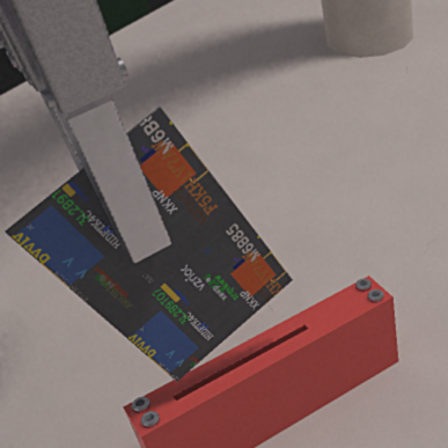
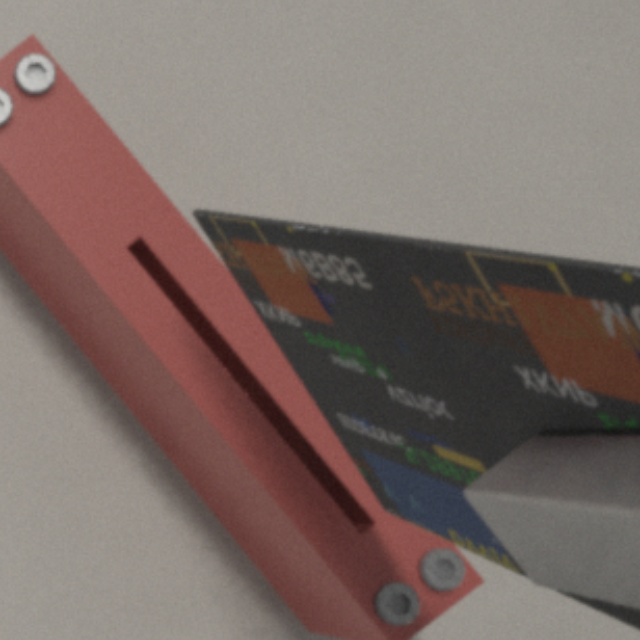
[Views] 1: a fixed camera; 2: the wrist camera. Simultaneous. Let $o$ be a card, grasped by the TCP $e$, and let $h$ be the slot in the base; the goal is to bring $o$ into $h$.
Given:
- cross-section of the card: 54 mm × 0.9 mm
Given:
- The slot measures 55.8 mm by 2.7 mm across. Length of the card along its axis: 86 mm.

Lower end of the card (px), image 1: (235, 329)
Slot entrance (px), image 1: (242, 361)
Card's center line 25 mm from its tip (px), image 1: (199, 290)
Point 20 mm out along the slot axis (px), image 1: (232, 323)
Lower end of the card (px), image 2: (293, 365)
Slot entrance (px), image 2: (250, 383)
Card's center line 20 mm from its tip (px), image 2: (373, 391)
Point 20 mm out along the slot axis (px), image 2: (293, 368)
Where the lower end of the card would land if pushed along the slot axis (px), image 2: (255, 378)
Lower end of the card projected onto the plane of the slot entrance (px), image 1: (244, 362)
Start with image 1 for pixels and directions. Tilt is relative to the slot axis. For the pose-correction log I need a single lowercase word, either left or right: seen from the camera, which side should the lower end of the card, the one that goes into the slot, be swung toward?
left
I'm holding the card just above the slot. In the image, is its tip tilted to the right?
Yes
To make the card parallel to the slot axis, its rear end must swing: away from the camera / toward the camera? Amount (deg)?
5° away
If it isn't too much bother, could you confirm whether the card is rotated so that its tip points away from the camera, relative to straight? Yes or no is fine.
Yes
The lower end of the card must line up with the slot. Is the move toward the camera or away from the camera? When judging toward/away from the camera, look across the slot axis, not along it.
Away
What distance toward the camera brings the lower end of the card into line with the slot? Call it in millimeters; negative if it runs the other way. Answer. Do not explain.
-1.1
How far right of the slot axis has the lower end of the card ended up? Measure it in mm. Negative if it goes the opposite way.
0.5
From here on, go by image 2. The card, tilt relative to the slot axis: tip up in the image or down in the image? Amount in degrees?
19° up
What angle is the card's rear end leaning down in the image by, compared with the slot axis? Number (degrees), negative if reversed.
19
